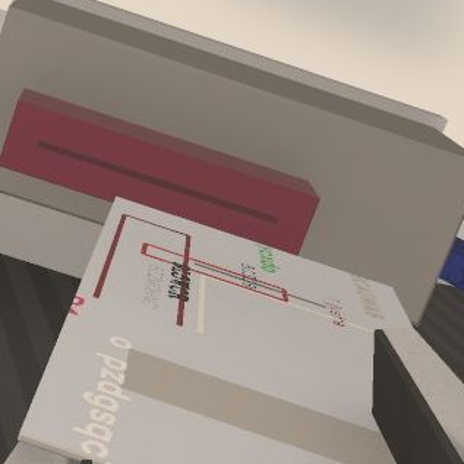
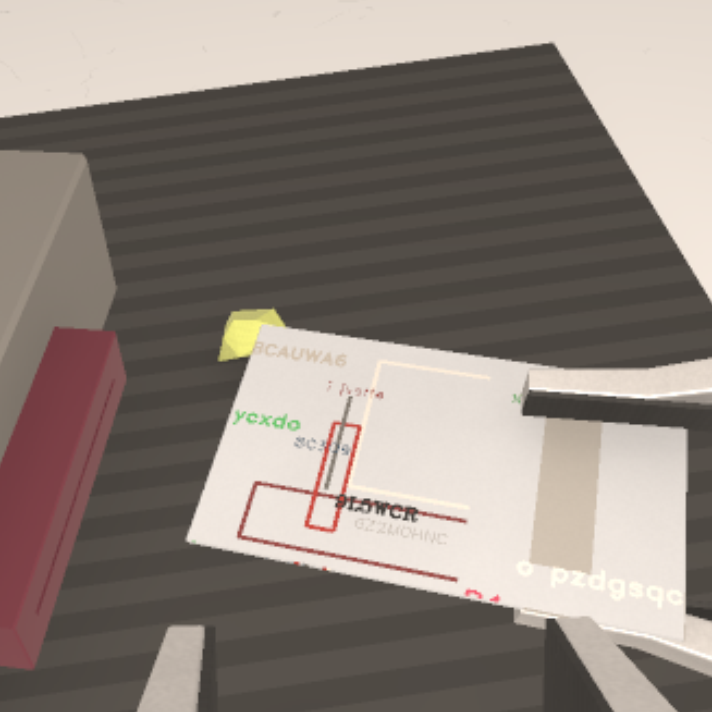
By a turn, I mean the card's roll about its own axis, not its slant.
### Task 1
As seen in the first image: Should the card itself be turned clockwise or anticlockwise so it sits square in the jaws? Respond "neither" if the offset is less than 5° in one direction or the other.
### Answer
Anticlockwise
